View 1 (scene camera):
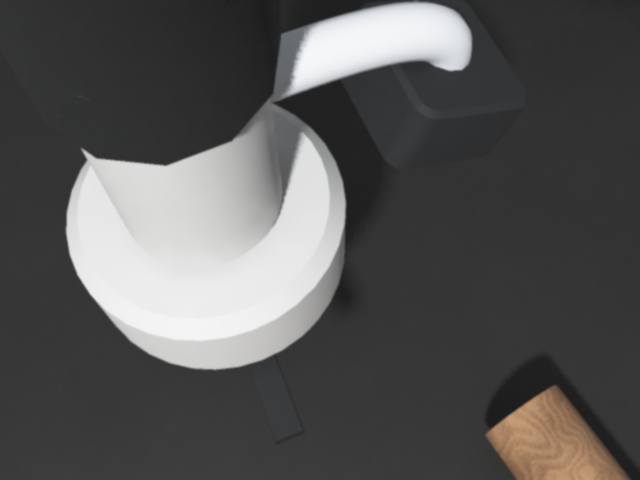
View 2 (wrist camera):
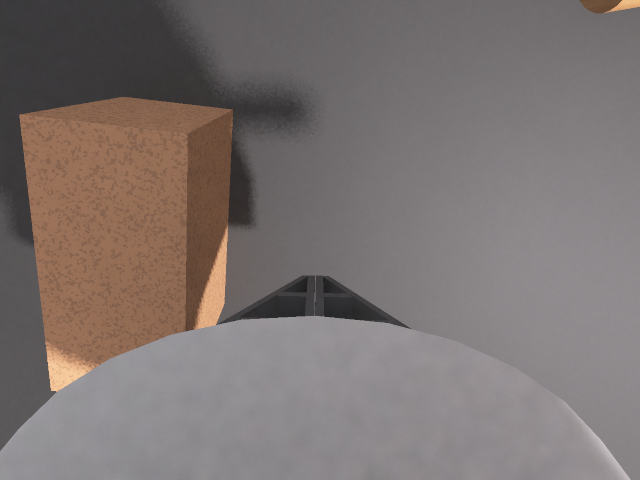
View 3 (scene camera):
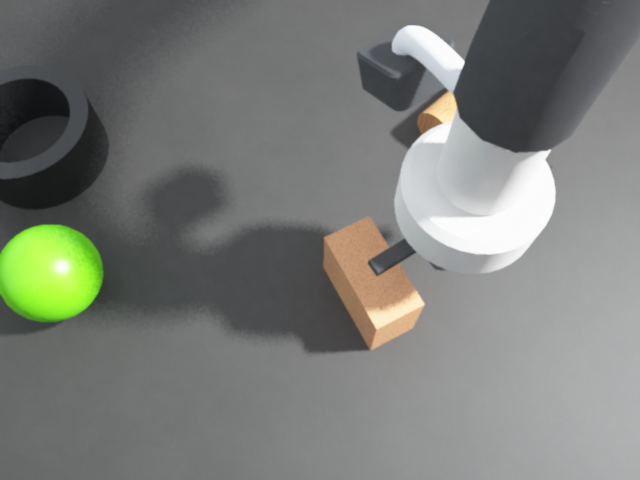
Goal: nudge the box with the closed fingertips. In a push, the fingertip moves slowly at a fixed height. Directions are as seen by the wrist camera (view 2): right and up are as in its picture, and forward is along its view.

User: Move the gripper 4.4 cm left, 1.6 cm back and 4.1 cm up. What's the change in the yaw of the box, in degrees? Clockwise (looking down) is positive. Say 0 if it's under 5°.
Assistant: -33
